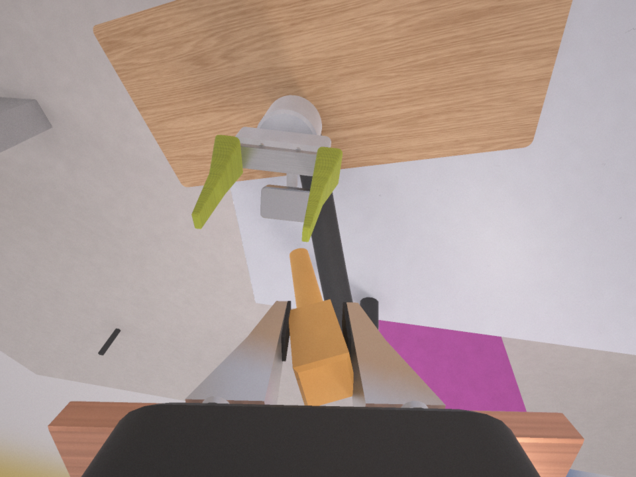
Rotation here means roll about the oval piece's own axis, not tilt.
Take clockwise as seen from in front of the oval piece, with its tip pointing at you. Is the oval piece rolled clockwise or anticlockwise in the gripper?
clockwise
